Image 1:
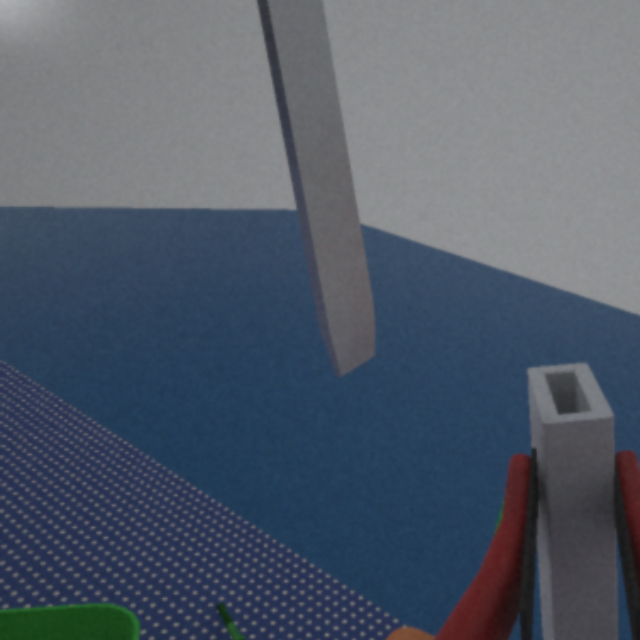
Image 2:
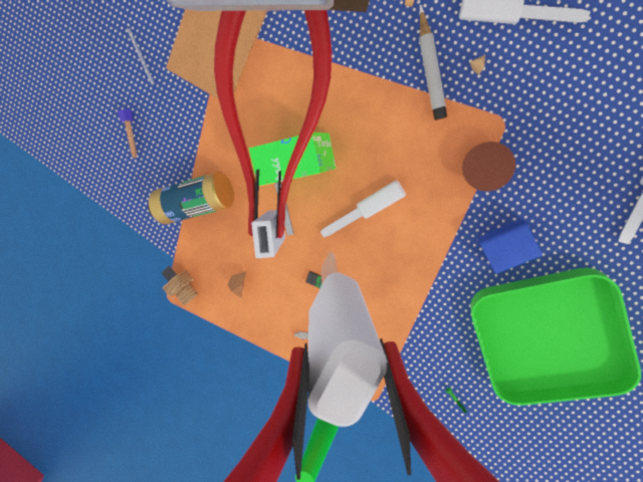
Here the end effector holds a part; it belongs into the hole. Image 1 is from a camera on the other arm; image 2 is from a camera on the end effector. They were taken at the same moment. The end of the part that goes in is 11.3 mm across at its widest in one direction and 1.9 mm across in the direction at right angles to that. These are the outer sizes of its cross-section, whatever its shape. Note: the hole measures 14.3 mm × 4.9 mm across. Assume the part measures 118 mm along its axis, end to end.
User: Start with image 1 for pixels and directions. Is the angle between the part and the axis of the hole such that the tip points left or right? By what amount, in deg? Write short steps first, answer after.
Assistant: Tip at (356, 365)
50 mm back along its center line: (299, 44)
If it were straight, that would be at (314, 42)
The difference has a component of 16.8 px left
At about 7.13 px/mm, that's 16.8 / 7.13 = 2.4 mm
Its rear end leans asin(2.4 / 50) = 3° that way, so its tip points right
Answer: Right, 3°
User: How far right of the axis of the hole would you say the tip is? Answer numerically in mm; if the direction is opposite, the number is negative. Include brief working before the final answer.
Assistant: Tip at (356, 365), hole at (567, 390)
Gap along the axis ≈ 2.2 mm
Pushed straight in, it lands at (358, 377)
Its miss has a component of 206.6 px left
Scale that way ≈ 6.37 px/mm
Offset = 206.6 / 6.37 = 32.4 mm
Answer: -32.4
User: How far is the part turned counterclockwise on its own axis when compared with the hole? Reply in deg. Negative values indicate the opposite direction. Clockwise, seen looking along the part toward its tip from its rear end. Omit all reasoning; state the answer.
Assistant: -31
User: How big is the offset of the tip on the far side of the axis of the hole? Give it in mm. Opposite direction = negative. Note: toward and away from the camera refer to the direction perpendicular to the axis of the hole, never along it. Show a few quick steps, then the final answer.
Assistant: Image 1: tip at (356, 365), hole at (567, 390)
Image 2: tip at (326, 258), hole at (263, 239)
Let g be the gap along the axis, d the offset away from image 1's camera, and s the offset to the right in image 1
s ≈ -32.4 mm
In image 1 it looks 5.1 mm out along the axis: 0.9 g + 0.42 d + 0.07 s = 5.1
In image 2 it looks 31.3 mm across the axis (right is positive): 0.74 d - 0.67 s = 31.3
Solving: g = 2.1 mm, d = 13.0 mm
Answer: 13.0
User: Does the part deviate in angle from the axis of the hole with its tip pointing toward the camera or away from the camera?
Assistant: Toward
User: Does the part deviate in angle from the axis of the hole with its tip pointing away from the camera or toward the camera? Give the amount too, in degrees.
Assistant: Toward, 2°
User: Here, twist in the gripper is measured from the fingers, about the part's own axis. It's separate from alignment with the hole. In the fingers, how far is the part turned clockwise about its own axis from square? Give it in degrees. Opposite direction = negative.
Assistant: 31
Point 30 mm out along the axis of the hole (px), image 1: (559, 193)
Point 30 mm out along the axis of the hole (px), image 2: (252, 251)
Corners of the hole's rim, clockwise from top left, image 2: (257, 226), (266, 225), (269, 252), (259, 253)
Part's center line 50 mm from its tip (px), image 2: (332, 290)
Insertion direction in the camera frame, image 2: [0.04, -0.19, 0.98]
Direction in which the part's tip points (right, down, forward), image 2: [0.00, -0.21, 0.98]
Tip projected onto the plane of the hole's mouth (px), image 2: (326, 257)
